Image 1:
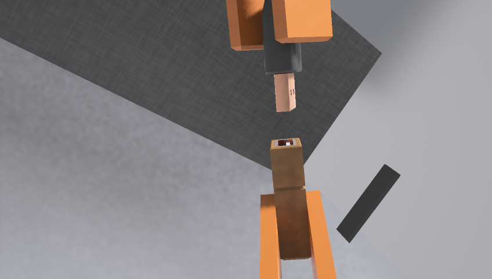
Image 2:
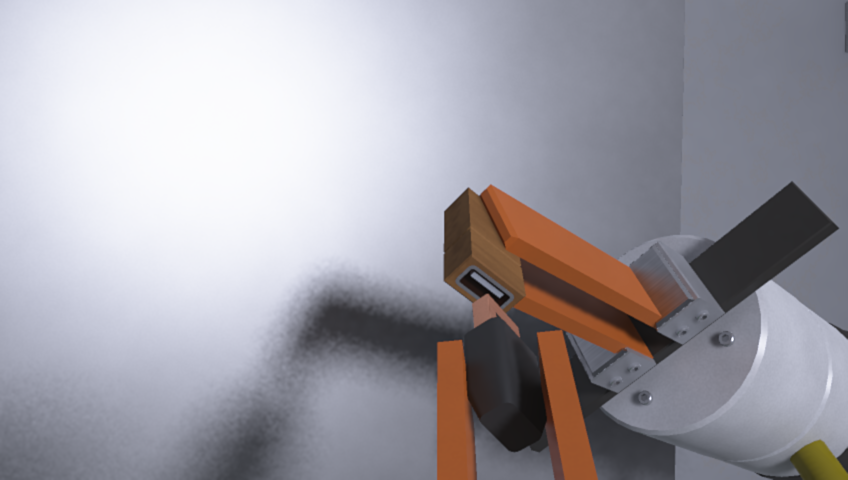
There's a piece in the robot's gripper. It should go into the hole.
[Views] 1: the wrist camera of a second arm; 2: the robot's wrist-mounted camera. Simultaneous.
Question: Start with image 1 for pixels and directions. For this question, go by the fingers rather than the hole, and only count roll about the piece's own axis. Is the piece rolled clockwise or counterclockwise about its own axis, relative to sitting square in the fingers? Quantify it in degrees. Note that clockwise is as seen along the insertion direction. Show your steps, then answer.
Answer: Across its tip, its midline runs from [279, 110] to [293, 109]
Square in the fingers, that would run from [281, 109] to [291, 109]
So it's rolled about 31° counterclockwise
Answer: 31° counterclockwise

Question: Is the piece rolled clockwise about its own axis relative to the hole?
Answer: yes

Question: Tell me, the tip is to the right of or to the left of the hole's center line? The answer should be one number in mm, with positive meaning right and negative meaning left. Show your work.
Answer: Tip at [286, 109], hole at [285, 142]
Gap along the axis ≈ 11.0 mm
Pushed straight in, it lands at [289, 142]
Its miss has a component of 4.2 px right
Scale that way ≈ 3.01 px/mm
Offset = 4.2 / 3.01 = 1.4 mm
Answer: +1.4

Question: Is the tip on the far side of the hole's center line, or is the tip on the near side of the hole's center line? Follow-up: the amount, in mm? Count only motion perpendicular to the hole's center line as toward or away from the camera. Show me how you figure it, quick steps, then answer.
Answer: Image 1: tip at [286, 109], hole at [285, 142]
Image 2: tip at [495, 315], hole at [484, 289]
Let g be the gap along the axis, d the offset away from image 1's camera, and s the offset to the right in image 1
s ≈ 1.4 mm
In image 1 it looks 10.7 mm out along the axis: 0.99 g + 0.15 d = 10.7
In image 2 it looks 6.1 mm out along the axis: 0.55 g - 0.61 d - 0.57 s = 6.1
Solving: g = 11.0 mm, d = -1.4 mm
Answer: 1.4 mm to the near side

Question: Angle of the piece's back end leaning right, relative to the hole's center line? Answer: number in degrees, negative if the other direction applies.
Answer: +1
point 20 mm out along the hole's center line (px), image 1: [279, 82]
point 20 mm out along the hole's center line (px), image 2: [488, 340]
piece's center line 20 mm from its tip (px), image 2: [503, 372]
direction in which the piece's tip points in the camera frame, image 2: [0.02, -0.48, 0.88]
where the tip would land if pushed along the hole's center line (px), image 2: [492, 288]

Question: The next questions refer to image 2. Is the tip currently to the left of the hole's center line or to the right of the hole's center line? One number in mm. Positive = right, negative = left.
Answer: +1.9

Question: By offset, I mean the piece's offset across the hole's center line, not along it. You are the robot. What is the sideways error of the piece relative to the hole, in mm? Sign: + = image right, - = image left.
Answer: +1.9 mm

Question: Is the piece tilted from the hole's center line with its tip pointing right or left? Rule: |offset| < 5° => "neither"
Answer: neither
